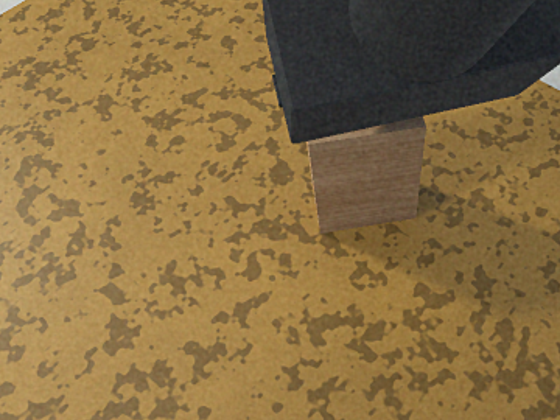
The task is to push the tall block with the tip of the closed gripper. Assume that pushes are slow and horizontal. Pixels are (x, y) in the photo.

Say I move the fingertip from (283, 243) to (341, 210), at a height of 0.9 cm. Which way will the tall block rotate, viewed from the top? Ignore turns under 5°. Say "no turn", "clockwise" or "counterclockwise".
no turn
